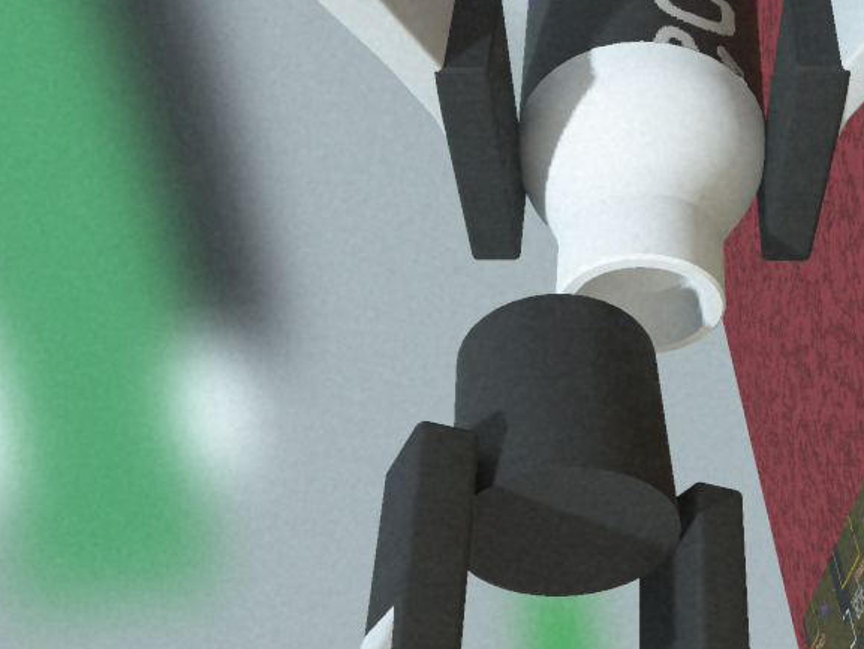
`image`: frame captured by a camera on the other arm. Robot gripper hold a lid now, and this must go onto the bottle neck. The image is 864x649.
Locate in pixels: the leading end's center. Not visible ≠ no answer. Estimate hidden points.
(557, 368)
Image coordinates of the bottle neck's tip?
(640, 310)
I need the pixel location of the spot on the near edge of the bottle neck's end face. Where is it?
(645, 259)
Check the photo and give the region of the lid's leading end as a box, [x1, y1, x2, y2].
[456, 292, 655, 432]
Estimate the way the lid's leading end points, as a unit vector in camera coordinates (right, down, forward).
[-0.08, -0.79, 0.61]
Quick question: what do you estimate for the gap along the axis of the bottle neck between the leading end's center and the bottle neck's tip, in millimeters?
6.2 mm
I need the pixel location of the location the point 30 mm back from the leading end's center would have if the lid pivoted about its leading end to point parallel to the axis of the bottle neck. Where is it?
(548, 553)
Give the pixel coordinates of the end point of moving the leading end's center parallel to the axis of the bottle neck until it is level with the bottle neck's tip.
(559, 334)
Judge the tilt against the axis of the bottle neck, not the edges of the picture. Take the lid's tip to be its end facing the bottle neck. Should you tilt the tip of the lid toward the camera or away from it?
toward
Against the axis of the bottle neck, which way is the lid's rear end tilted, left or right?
Right
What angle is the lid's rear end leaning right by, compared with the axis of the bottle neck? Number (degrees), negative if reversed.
5
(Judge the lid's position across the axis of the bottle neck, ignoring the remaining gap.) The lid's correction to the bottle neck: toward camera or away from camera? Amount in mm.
Toward camera, 7.1 mm.
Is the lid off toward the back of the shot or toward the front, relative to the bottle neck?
Toward the back
